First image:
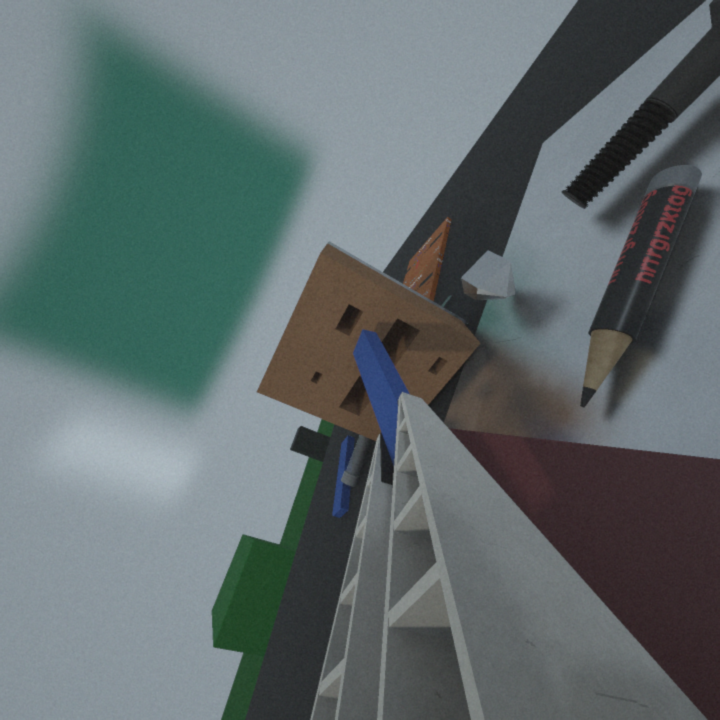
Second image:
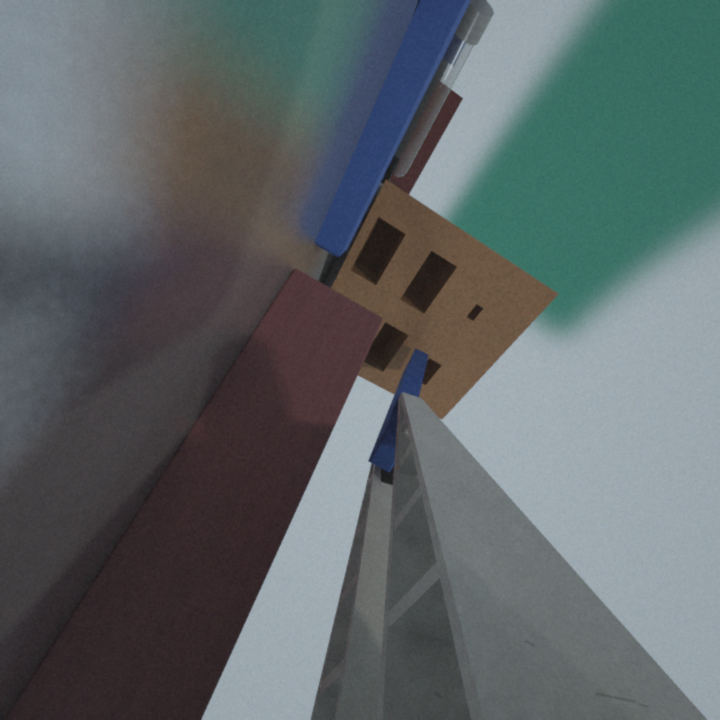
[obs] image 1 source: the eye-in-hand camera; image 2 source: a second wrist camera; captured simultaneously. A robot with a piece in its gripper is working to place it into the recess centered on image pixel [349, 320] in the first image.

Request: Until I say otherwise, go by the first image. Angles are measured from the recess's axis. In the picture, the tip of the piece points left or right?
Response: left

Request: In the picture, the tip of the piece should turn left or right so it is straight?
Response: right

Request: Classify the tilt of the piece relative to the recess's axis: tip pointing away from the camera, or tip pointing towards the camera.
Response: towards

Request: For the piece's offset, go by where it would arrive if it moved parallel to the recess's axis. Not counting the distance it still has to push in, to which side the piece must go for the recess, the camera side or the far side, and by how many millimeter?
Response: To the camera side, 10.6 mm.

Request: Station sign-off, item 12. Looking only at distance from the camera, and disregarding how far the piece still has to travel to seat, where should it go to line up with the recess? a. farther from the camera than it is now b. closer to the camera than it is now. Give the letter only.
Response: b

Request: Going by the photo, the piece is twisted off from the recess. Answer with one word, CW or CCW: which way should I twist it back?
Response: CW
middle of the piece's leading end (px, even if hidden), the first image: [363, 342]
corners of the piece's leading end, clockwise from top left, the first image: [363, 330], [373, 332], [364, 353], [354, 351]
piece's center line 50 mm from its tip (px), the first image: [388, 397]
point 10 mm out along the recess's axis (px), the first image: [348, 326]
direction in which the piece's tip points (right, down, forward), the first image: [-0.21, -0.55, 0.81]
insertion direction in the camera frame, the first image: [0.00, -0.49, 0.87]
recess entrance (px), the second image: [427, 372]
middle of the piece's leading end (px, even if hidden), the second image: [416, 362]
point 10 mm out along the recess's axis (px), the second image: [429, 380]
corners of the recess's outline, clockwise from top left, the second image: [429, 358], [442, 365], [425, 385], [413, 378]
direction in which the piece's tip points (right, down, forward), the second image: [0.30, -0.36, 0.88]
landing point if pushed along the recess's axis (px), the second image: [415, 356]
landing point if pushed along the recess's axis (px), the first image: [363, 336]

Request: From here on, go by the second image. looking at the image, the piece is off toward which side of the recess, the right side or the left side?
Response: the left side

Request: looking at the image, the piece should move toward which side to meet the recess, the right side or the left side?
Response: the right side
